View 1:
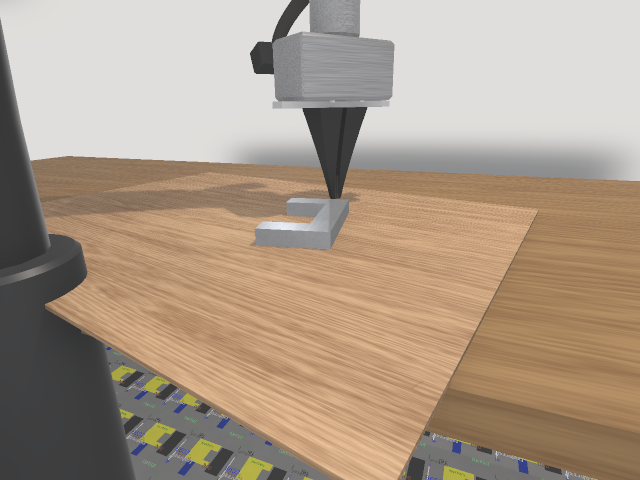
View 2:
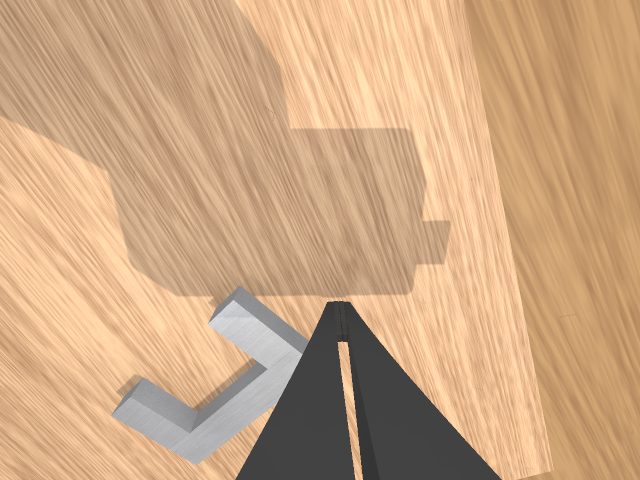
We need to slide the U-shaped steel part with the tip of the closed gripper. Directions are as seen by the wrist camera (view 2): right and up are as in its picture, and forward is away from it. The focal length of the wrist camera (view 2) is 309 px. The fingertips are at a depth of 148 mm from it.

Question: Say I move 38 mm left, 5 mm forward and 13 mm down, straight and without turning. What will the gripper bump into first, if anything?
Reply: The U-shaped steel part

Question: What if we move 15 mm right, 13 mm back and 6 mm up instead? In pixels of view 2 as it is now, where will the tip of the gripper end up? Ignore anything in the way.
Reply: [375, 296]
